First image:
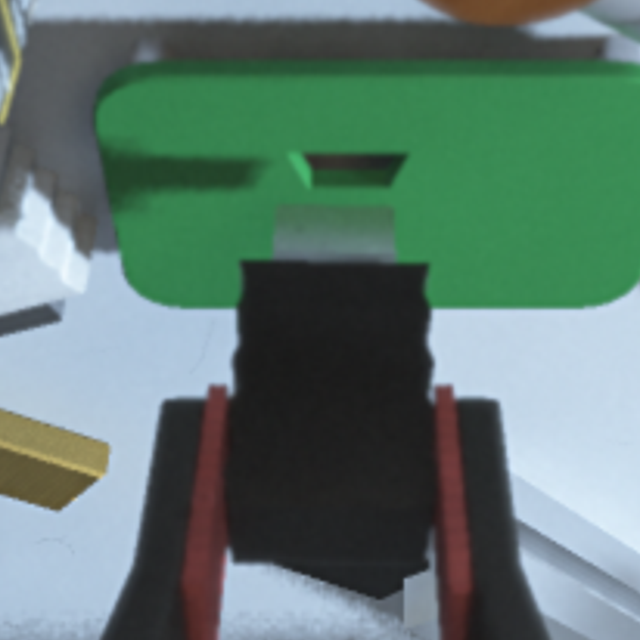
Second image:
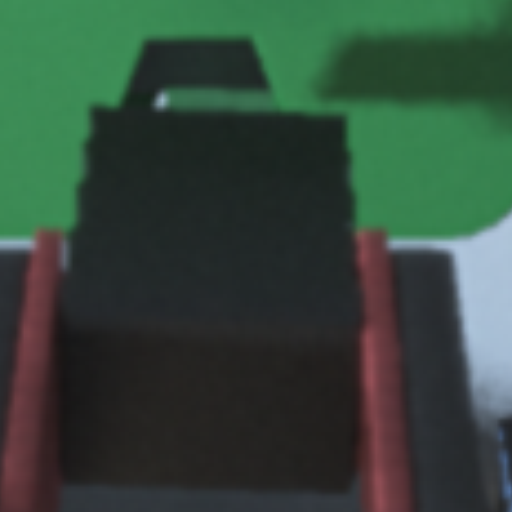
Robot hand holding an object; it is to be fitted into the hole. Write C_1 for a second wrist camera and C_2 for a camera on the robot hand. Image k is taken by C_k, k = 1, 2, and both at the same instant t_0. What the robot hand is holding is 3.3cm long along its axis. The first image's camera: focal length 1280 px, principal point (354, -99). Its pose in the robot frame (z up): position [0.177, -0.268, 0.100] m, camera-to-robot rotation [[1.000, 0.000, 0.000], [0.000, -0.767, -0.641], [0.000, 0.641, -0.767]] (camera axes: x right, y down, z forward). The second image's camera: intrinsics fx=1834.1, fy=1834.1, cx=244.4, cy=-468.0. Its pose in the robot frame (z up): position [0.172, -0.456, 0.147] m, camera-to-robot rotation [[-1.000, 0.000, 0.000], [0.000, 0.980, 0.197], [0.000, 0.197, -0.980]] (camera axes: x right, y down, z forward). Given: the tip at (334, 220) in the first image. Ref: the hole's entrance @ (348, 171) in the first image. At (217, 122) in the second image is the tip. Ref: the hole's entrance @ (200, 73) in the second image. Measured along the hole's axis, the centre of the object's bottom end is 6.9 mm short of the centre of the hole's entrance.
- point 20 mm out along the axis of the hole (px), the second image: (193, 211)
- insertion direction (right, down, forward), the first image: [0.00, -0.64, 0.77]
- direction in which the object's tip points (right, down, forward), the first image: [0.00, -0.64, 0.77]
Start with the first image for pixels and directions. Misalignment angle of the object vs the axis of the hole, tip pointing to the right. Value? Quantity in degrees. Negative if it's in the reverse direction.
0.0
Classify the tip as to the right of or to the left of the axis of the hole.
left
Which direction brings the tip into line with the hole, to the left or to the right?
right
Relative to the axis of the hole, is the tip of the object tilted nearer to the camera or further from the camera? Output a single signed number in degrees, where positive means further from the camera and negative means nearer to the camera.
0.0
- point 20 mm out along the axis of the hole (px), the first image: (348, 332)
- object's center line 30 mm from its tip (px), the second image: (210, 370)
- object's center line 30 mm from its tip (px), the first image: (330, 499)
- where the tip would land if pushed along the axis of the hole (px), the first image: (335, 169)
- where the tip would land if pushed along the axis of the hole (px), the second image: (218, 78)
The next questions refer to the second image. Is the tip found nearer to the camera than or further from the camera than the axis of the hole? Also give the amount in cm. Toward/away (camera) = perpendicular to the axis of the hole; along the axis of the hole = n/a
further, 0.04 cm
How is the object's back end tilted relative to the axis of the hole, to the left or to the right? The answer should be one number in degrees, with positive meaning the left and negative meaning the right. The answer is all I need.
0.0
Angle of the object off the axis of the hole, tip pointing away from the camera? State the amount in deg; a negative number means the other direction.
0.0
